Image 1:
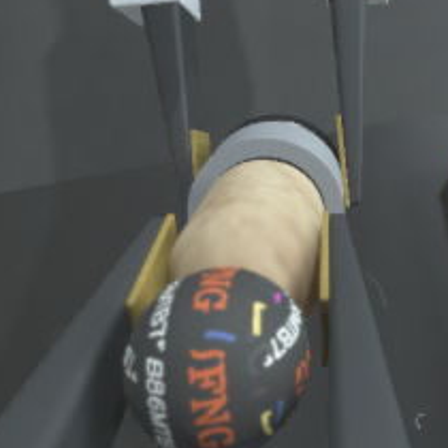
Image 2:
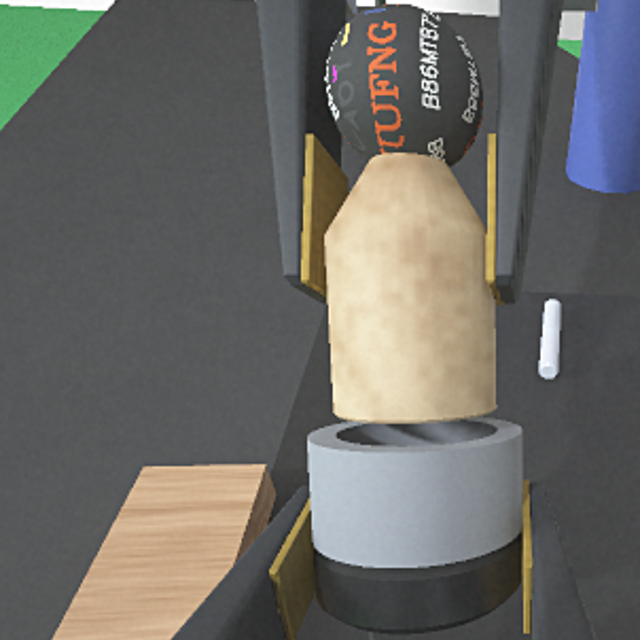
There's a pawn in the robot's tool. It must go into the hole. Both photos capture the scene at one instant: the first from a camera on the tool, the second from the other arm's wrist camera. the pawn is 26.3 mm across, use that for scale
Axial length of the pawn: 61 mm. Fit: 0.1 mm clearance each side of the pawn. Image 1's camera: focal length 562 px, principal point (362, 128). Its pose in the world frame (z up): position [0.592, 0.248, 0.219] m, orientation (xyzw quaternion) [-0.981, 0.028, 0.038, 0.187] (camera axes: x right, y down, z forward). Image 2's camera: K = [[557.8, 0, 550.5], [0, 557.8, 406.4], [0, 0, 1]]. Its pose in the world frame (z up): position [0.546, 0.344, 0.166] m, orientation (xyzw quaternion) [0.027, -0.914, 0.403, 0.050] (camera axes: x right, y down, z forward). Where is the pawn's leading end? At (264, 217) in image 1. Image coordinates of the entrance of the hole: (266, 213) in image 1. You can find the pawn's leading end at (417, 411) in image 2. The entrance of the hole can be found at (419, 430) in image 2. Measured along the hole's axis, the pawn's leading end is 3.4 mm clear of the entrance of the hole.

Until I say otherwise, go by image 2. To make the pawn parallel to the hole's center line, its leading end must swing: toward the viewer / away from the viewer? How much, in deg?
0 degrees

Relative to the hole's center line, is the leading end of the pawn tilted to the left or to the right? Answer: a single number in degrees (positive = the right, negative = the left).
0

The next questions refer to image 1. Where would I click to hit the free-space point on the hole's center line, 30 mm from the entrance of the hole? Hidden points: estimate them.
(245, 278)

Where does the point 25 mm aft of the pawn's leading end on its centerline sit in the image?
(247, 271)

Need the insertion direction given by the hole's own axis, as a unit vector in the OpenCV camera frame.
[-0.05, -0.22, 0.97]

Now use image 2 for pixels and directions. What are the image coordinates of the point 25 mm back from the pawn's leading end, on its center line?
(412, 258)

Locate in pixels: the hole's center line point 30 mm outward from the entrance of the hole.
(414, 248)

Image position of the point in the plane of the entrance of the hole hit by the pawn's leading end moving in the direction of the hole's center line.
(418, 431)

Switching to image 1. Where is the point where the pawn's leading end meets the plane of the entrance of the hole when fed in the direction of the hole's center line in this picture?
(266, 211)
